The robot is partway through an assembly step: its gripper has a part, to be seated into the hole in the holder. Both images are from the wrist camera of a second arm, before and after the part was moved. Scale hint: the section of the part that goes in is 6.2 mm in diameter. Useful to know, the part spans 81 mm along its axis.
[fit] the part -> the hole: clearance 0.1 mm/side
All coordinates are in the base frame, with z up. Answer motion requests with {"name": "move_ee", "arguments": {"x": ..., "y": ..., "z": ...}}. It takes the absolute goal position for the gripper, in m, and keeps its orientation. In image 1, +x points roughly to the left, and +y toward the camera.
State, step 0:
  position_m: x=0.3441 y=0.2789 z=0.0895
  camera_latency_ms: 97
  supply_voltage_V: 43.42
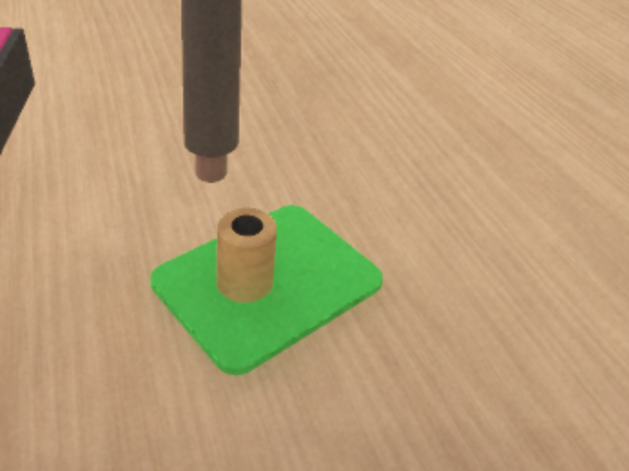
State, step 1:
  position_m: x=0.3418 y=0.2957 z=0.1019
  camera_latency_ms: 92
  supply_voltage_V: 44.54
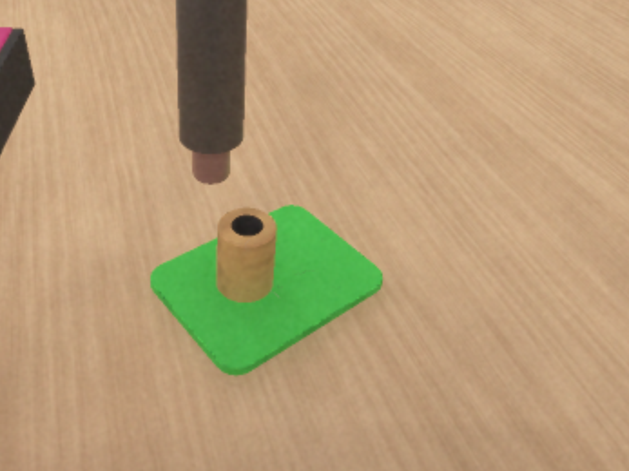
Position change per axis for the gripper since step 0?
x=-0.0023 y=0.0168 z=0.0124
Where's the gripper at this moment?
x=0.3418 y=0.2957 z=0.1019
